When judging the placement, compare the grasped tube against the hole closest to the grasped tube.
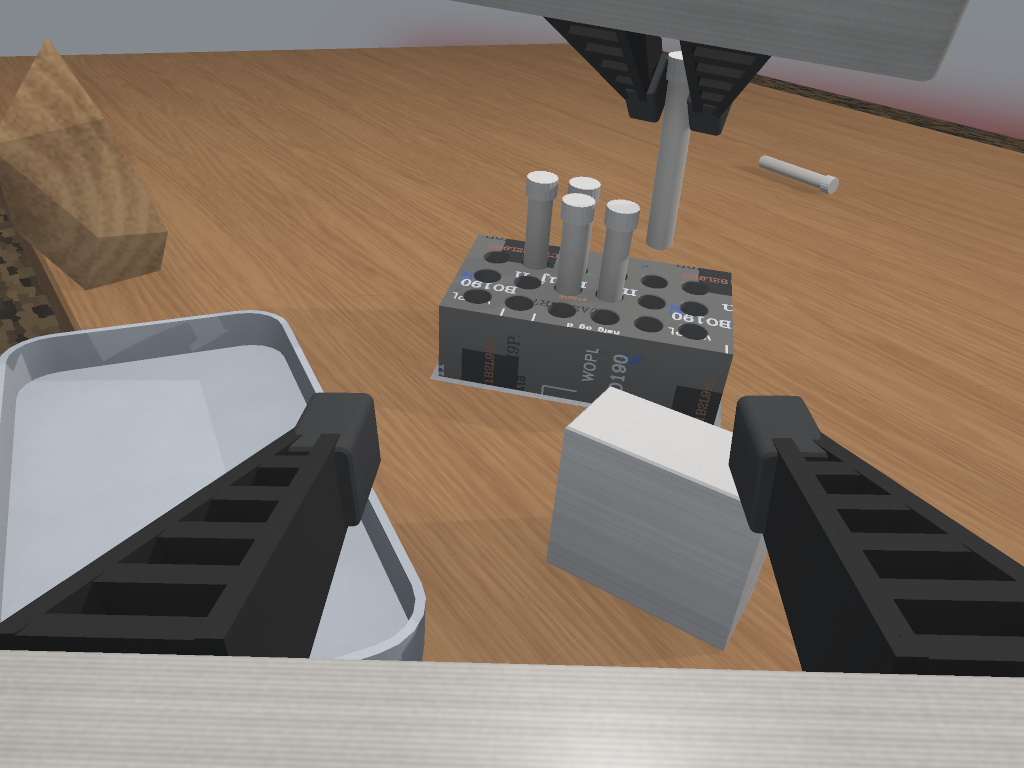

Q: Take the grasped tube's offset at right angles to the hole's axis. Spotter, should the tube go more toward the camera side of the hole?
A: Yes

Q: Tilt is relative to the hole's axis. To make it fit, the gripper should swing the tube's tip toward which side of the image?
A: Left

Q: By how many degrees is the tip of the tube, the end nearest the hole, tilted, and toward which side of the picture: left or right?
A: 2° to the right

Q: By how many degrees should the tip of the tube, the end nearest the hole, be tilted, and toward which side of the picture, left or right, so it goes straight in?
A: 2° to the left

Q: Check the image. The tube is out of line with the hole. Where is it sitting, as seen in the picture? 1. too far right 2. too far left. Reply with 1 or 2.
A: 2
